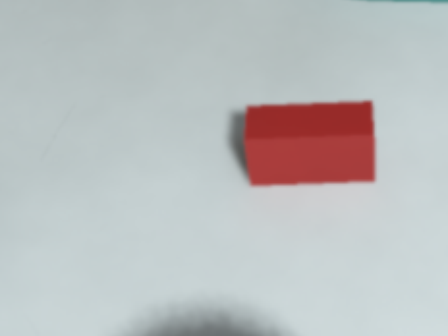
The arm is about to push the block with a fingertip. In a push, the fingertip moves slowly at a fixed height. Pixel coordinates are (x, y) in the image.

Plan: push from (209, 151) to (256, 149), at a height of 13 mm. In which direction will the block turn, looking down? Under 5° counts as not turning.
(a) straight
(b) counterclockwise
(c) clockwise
a

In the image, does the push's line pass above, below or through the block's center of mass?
Through it

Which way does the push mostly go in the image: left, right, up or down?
right
